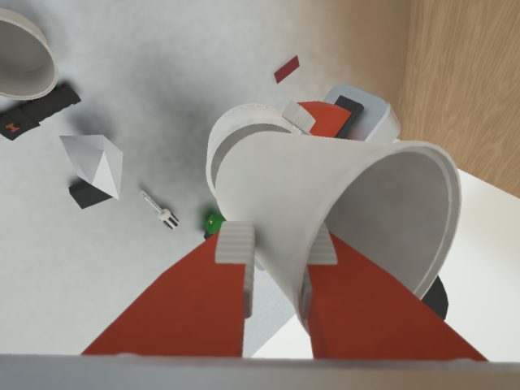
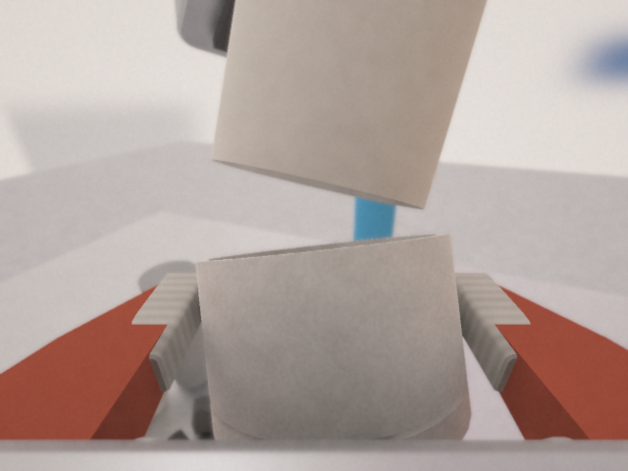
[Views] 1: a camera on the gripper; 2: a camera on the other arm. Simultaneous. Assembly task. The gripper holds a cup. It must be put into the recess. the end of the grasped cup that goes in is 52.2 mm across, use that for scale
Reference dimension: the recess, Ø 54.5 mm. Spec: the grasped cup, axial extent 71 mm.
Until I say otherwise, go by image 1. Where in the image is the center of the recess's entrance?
x=260, y=172

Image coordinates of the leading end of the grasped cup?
x=265, y=184

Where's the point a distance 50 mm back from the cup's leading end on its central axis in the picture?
x=335, y=223

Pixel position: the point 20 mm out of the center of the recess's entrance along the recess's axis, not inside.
x=266, y=190

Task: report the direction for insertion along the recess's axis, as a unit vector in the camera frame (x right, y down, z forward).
[-0.15, -0.51, 0.85]

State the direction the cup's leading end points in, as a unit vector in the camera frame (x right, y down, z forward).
[-0.44, -0.29, 0.85]

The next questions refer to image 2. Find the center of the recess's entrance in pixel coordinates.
x=321, y=246

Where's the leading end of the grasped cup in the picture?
x=318, y=186

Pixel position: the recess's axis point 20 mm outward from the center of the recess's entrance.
x=312, y=167

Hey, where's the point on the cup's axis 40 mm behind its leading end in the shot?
x=356, y=18

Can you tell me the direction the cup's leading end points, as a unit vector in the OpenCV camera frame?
[-0.22, 0.97, 0.13]

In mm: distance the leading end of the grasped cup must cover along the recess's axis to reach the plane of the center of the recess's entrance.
15.3 mm

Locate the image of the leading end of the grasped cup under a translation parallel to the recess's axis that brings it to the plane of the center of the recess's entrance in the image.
x=324, y=246

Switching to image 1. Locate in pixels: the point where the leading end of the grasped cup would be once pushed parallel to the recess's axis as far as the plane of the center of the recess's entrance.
x=261, y=171

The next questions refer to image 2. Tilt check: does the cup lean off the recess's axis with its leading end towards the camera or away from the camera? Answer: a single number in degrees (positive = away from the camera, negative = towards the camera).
8

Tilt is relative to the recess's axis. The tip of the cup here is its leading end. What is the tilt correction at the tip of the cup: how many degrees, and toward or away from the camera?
8° toward the camera

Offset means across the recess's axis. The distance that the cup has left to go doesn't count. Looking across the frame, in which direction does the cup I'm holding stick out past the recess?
To the right.

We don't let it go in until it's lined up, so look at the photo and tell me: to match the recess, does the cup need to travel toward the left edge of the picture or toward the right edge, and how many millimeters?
Toward the left edge, 0.8 mm

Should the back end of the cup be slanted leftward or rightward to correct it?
It should be slanted leftward.

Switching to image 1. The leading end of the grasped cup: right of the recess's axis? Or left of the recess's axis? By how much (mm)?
Right, 0.6 mm

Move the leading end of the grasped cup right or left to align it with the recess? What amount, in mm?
Left, 0.6 mm
